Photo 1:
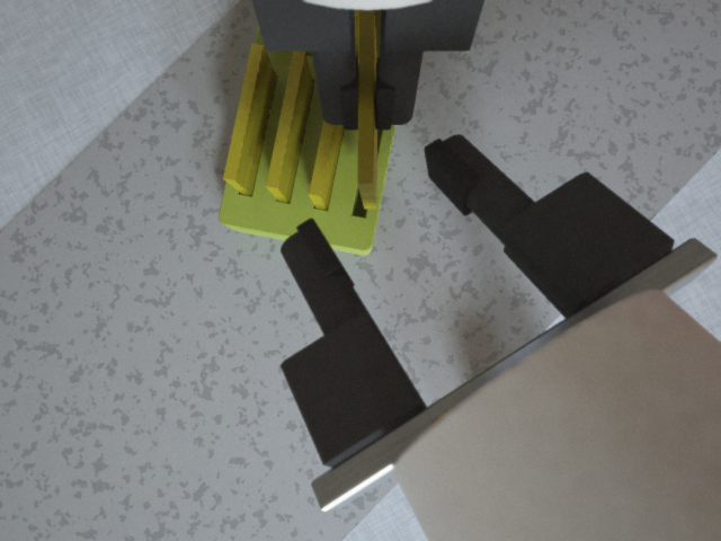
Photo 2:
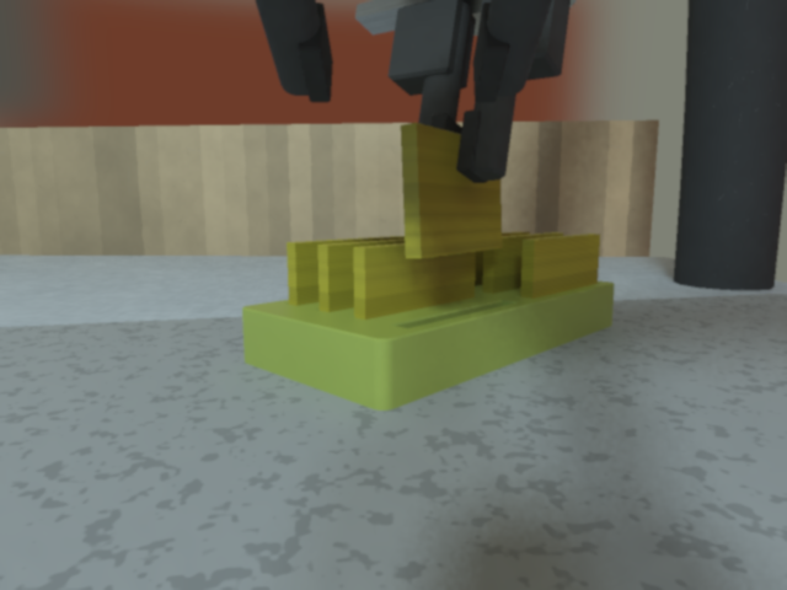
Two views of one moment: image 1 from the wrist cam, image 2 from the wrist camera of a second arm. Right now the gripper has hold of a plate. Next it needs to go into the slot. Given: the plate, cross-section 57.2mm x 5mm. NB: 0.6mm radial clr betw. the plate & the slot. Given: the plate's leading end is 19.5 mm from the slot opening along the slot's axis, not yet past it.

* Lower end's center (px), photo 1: (371, 139)
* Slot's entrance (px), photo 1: (370, 153)
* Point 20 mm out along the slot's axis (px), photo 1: (371, 136)
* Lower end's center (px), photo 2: (460, 252)
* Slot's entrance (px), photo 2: (460, 312)
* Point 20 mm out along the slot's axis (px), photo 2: (461, 251)
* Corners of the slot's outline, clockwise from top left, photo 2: (391, 324), (502, 300), (516, 302), (407, 327)
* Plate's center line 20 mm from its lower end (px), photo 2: (458, 189)
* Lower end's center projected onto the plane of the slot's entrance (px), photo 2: (459, 312)
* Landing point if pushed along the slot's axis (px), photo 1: (370, 156)

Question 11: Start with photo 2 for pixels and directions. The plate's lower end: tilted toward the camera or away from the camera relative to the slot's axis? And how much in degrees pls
Toward, 2 degrees

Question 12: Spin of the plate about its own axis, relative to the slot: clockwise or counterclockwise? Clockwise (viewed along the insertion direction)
Counterclockwise

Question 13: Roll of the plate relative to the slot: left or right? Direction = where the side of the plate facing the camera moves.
Right

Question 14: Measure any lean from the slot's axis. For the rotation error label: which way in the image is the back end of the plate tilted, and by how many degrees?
Left, 3°

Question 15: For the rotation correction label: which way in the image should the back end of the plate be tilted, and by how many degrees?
Right, 3°

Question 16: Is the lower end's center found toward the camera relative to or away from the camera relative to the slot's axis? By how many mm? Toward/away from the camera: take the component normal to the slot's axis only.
Toward, 1.2 mm

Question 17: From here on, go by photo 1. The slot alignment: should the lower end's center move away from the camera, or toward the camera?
Away

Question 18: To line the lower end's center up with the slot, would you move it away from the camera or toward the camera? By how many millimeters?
Away, 1.3 mm
